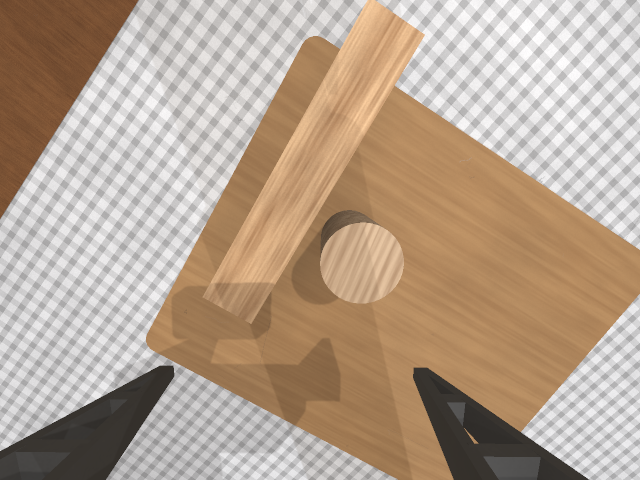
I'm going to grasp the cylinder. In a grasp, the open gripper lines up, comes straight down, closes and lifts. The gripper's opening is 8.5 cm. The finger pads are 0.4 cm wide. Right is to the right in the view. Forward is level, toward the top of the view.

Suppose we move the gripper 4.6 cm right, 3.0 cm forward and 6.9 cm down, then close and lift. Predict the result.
It's held firmly, and lifts cleanly.

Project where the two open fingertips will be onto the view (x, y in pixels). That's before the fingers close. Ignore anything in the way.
[309, 247] and [459, 248]

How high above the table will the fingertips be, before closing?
4.0 cm
